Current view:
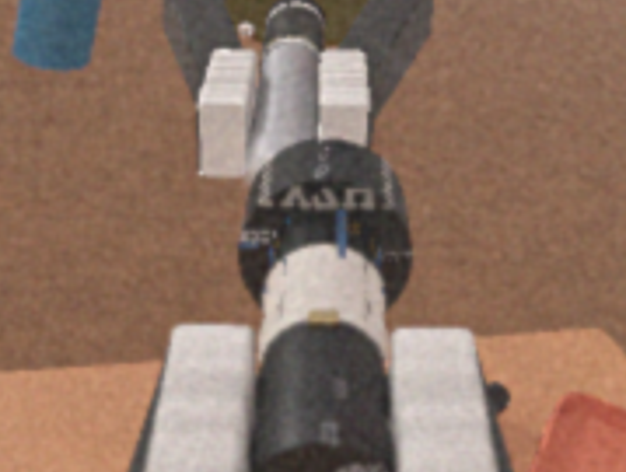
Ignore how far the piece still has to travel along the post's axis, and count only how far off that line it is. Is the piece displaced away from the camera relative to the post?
No
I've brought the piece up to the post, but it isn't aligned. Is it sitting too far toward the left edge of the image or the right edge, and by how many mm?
The right edge, 7.9 mm
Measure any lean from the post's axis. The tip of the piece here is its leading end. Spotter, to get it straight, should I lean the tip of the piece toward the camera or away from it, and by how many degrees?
Toward the camera, 3°
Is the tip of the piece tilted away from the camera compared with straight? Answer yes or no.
yes
